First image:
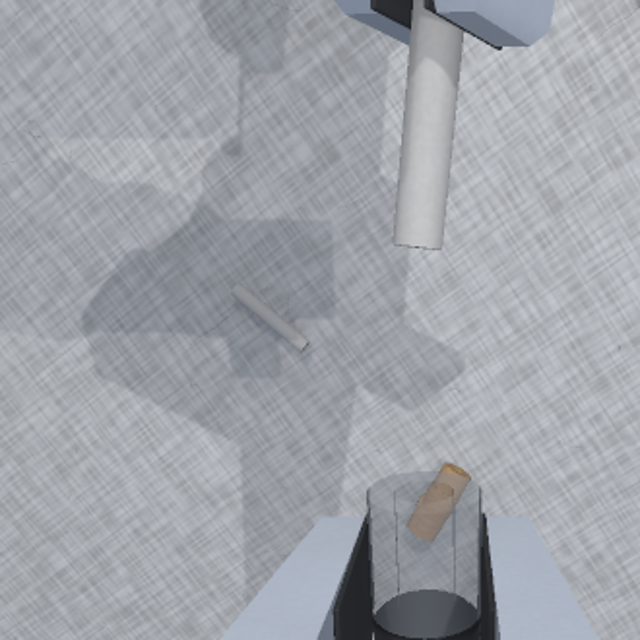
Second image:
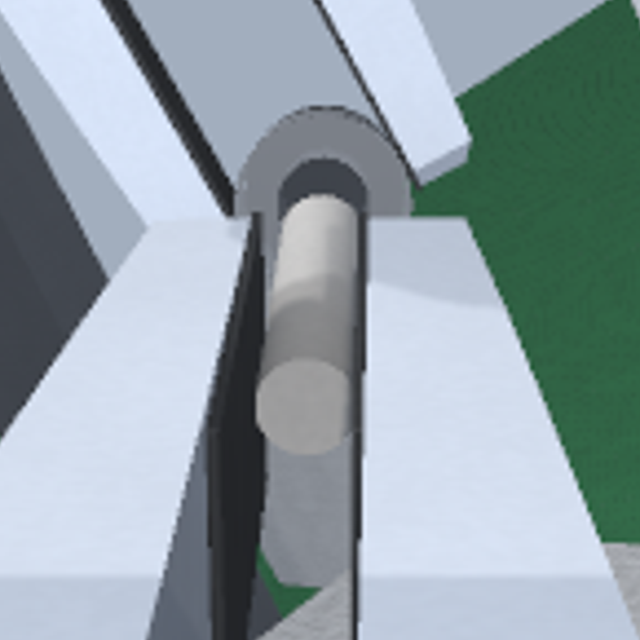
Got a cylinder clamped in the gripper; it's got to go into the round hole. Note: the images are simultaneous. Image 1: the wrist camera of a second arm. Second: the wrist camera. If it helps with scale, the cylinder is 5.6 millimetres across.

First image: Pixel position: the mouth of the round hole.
[424, 491]
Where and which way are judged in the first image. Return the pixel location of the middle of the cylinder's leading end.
[417, 247]
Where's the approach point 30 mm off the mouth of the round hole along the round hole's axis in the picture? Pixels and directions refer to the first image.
[418, 243]
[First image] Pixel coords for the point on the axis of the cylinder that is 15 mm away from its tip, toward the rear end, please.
[430, 101]
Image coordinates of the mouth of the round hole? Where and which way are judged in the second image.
[323, 204]
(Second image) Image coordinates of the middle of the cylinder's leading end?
[322, 234]
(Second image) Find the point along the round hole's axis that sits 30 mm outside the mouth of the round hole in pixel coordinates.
[320, 235]
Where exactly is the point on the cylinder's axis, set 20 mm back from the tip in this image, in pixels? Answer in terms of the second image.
[313, 329]
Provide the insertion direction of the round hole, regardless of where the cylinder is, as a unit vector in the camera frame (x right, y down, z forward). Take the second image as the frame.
[-0.02, -0.14, 0.99]
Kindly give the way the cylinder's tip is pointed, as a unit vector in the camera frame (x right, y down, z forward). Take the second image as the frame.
[0.00, -0.34, 0.94]
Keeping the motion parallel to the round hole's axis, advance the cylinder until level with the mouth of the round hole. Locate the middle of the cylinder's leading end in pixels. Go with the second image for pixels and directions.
[325, 204]
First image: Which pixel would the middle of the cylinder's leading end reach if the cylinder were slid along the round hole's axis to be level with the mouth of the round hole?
[423, 491]
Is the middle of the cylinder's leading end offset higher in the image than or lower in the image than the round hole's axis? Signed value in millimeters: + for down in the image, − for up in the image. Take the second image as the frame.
0
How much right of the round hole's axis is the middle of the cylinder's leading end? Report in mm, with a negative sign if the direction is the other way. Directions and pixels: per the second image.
0
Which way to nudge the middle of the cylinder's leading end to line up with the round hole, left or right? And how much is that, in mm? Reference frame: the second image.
0 mm
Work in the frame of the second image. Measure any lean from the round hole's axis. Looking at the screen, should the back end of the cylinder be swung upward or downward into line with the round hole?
upward
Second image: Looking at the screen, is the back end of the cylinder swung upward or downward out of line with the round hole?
downward
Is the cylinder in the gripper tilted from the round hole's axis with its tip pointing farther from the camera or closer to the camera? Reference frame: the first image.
Closer
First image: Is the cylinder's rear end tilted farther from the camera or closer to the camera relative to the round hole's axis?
Farther
